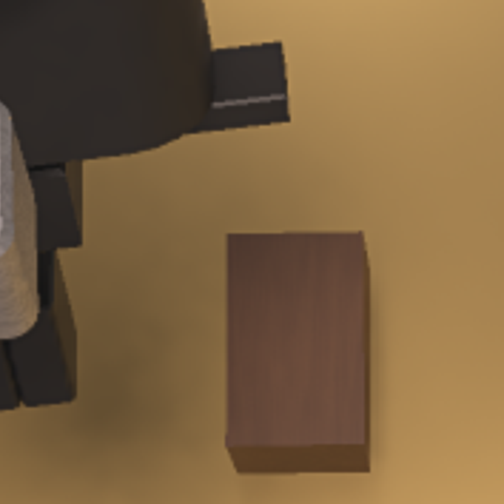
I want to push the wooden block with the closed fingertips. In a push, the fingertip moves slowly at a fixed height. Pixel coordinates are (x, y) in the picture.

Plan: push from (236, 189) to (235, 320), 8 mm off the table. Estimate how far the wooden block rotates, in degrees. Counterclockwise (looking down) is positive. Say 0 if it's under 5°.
18

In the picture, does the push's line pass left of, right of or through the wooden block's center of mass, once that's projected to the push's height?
Left of it

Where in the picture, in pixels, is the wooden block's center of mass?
(299, 354)

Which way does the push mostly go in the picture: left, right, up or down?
down
